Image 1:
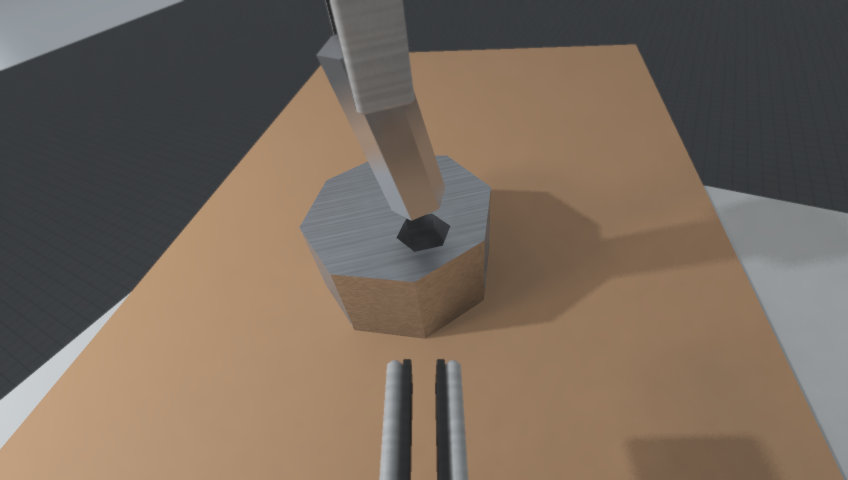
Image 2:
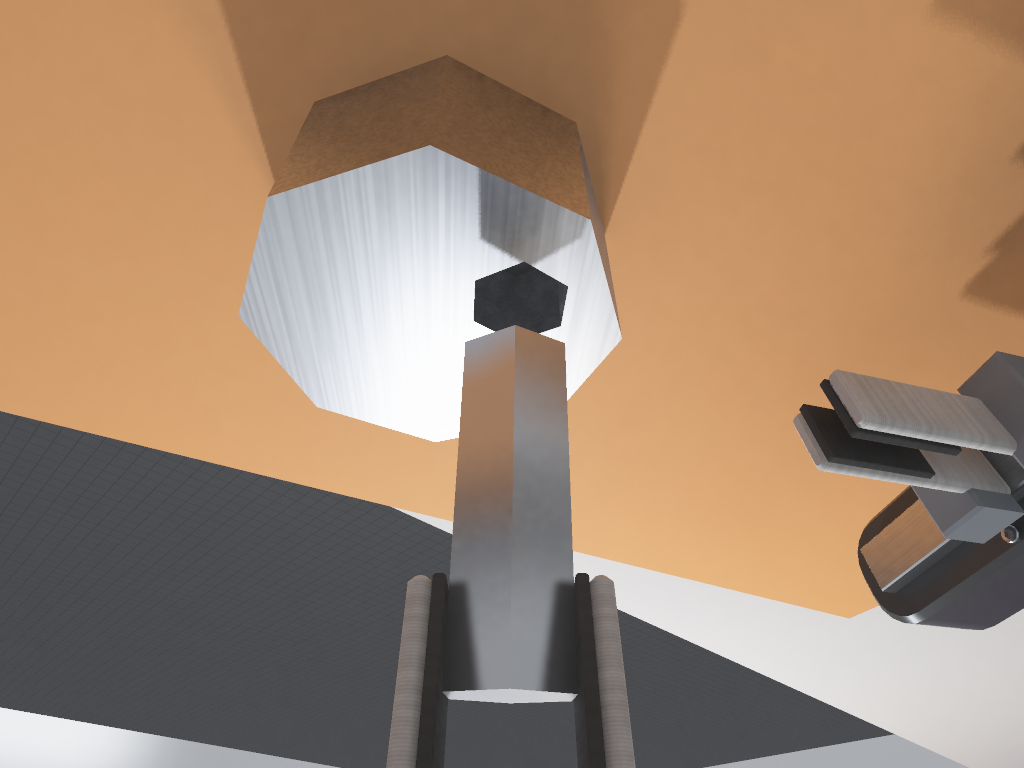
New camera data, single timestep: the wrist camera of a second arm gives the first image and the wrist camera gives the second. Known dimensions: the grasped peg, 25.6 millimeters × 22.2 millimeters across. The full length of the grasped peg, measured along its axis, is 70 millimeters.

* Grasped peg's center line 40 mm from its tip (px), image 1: (387, 121)
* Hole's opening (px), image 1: (423, 231)
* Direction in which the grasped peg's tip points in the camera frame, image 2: [0.02, -0.85, 0.53]
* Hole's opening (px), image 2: (519, 304)
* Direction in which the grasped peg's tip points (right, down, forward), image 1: [0.28, 0.64, 0.72]

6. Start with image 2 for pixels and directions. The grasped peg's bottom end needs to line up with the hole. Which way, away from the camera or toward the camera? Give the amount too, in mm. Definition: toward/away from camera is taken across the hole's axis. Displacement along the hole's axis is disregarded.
Away, 0.1 mm
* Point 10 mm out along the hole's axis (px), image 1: (421, 216)
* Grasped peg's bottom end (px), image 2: (515, 358)

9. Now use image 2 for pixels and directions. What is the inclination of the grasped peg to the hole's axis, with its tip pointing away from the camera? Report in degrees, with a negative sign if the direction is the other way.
-10
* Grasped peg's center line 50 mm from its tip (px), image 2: (511, 578)
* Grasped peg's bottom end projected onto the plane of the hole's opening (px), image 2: (514, 303)
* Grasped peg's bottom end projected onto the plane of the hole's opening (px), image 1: (423, 230)

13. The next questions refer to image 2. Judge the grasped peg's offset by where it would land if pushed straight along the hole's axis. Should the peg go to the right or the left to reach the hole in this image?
The right

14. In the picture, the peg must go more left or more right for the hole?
More right
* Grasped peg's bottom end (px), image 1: (418, 199)

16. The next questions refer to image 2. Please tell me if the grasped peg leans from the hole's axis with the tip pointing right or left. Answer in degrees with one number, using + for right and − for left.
1

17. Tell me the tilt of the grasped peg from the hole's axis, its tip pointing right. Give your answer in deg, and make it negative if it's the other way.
1

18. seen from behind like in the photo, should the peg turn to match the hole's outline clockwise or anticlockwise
clockwise

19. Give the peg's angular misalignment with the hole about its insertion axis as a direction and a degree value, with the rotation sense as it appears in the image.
anticlockwise 4 deg

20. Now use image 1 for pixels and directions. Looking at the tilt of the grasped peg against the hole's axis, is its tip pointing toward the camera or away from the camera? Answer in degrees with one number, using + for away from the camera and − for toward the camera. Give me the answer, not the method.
1

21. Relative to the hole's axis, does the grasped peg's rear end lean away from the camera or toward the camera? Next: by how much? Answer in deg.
Toward, 1 deg
